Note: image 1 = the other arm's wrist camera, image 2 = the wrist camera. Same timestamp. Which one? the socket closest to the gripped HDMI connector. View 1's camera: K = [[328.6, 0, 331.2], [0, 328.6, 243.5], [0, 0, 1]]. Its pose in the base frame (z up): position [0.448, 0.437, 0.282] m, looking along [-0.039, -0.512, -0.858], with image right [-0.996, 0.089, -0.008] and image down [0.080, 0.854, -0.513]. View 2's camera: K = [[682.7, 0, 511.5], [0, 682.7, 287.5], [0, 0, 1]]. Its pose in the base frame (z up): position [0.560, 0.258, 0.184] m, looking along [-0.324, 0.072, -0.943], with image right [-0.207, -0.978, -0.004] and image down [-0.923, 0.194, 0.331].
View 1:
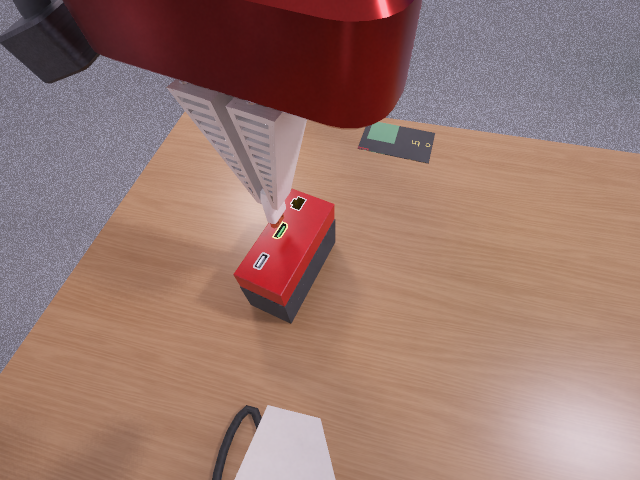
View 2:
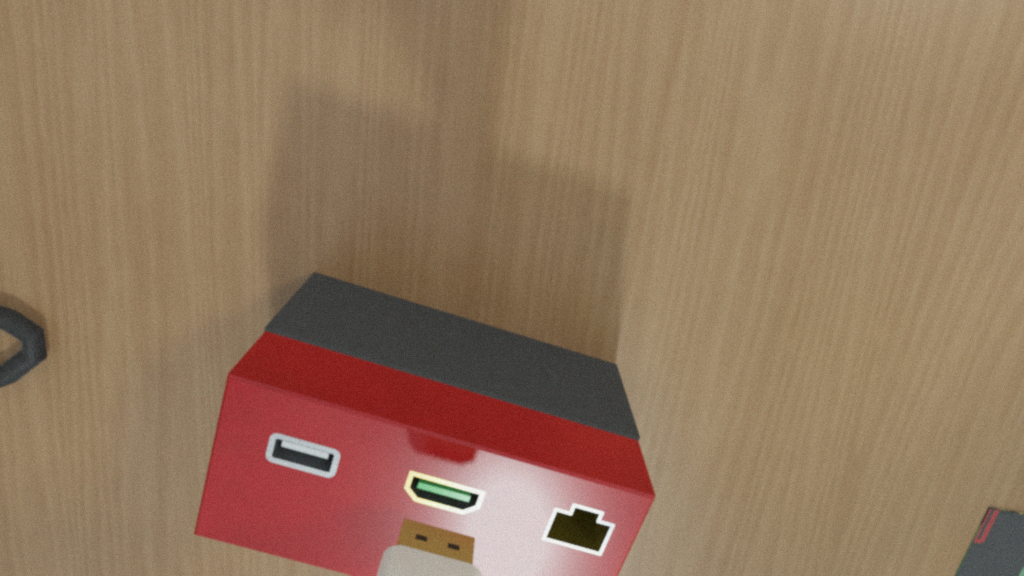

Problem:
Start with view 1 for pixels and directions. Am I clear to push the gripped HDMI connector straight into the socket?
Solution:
Yes. It's lined up and straight, so slide it straight in.
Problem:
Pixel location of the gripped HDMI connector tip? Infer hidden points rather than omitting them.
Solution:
[278, 221]
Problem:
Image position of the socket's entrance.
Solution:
[281, 230]
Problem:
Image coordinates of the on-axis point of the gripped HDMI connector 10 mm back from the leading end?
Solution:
[276, 213]
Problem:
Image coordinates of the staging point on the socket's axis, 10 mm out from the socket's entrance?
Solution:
[279, 223]
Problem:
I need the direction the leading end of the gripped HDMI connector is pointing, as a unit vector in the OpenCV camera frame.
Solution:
[0.01, 0.51, 0.86]
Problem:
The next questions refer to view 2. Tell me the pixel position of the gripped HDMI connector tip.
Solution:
[436, 536]
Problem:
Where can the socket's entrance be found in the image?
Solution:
[443, 494]
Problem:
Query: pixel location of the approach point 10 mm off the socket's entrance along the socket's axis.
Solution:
[438, 526]
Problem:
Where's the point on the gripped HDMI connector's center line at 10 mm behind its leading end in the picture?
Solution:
[430, 574]
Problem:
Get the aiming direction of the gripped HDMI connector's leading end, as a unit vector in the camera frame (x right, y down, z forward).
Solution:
[0.01, -0.33, 0.94]
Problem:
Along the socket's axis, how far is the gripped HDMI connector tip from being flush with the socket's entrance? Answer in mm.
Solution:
12.9 mm
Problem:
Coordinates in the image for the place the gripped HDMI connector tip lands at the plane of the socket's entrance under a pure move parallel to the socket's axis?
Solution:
[443, 494]
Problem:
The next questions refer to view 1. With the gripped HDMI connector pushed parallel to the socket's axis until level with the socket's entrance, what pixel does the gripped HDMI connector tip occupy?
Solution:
[281, 230]
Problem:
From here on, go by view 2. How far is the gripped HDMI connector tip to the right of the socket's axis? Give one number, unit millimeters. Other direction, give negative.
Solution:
0.0
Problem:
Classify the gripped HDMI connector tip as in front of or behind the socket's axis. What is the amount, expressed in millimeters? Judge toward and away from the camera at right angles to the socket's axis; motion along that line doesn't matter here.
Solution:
0.0 mm
